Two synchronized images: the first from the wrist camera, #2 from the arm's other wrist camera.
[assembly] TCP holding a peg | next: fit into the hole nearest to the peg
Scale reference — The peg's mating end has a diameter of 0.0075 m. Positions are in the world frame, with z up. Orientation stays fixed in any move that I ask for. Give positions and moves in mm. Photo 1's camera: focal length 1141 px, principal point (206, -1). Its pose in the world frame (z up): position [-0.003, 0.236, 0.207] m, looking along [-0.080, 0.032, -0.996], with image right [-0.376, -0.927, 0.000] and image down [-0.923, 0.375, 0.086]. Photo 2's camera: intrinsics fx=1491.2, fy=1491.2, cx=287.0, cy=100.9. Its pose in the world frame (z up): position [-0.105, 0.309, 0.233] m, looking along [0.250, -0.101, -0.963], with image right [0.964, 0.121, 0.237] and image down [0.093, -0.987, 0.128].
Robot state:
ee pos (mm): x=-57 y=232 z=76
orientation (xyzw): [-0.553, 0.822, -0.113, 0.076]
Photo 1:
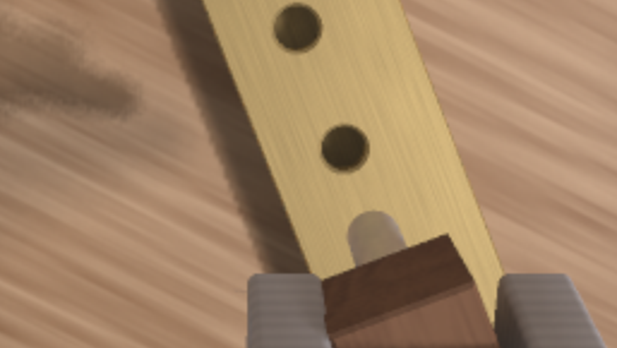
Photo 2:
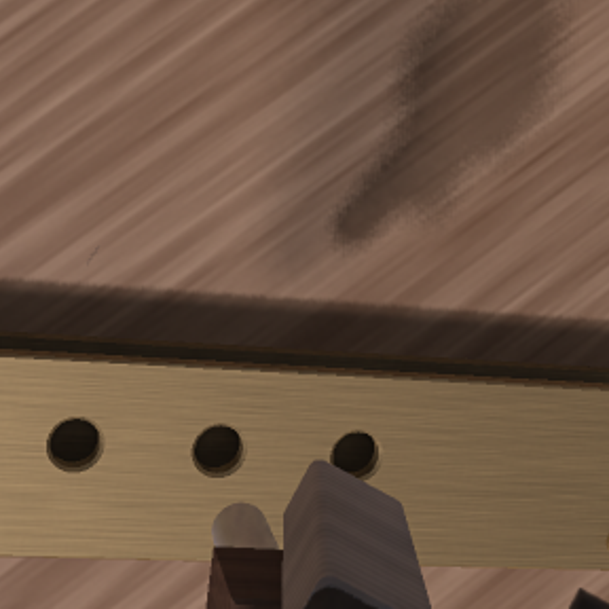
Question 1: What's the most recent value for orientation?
[-0.553, 0.822, -0.113, 0.076]
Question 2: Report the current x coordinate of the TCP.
-57
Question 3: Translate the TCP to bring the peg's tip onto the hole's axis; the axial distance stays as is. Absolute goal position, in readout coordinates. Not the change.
x=-53 y=230 z=76
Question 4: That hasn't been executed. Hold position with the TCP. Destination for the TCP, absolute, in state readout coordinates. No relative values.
x=-57 y=232 z=76
